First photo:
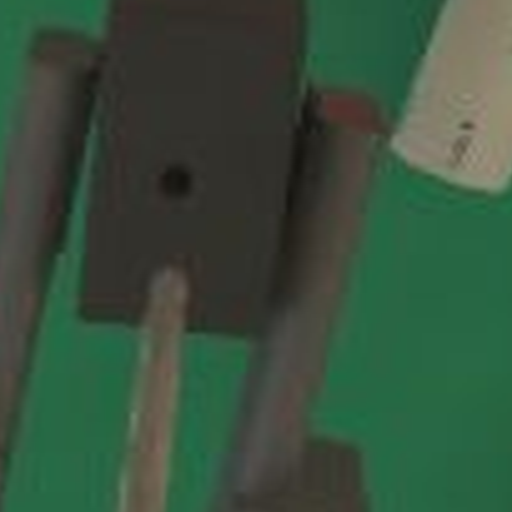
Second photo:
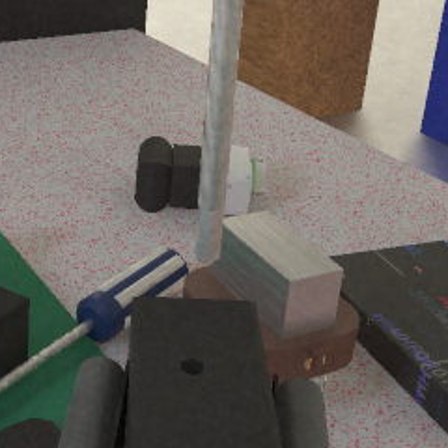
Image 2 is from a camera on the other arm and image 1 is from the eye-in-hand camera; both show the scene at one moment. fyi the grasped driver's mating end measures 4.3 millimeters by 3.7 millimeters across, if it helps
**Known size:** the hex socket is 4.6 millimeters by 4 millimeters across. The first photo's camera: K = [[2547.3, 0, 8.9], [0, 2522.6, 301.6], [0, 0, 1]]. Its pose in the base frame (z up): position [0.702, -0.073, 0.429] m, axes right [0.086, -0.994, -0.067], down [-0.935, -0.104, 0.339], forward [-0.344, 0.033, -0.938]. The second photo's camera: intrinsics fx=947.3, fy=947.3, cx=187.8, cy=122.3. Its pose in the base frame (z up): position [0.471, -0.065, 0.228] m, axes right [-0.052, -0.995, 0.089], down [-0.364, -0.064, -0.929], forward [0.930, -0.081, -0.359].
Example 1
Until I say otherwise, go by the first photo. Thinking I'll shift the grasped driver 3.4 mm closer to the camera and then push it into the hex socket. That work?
No. Roll the grasped driver 5° clockwise, as seen from its back end. Then make that move, and guide it straight in.
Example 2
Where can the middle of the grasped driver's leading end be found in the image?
(169, 283)
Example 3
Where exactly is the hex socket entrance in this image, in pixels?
(176, 181)
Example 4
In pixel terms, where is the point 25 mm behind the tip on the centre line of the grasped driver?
(157, 378)
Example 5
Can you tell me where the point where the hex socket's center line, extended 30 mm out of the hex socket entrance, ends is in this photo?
(171, 273)
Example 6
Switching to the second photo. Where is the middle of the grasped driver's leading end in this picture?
(207, 256)
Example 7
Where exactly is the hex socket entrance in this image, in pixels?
(192, 366)
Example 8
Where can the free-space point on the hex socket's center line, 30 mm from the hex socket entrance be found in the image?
(208, 219)
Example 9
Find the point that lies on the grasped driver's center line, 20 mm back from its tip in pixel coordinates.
(216, 147)
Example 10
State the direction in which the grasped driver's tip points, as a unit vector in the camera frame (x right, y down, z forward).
[-0.06, 0.90, 0.44]
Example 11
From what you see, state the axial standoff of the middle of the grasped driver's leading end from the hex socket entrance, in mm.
25.0
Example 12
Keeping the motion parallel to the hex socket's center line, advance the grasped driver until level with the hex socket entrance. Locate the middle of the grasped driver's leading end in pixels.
(193, 379)
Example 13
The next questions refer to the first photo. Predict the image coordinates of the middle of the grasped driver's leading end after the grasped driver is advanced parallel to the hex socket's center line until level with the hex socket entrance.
(173, 206)
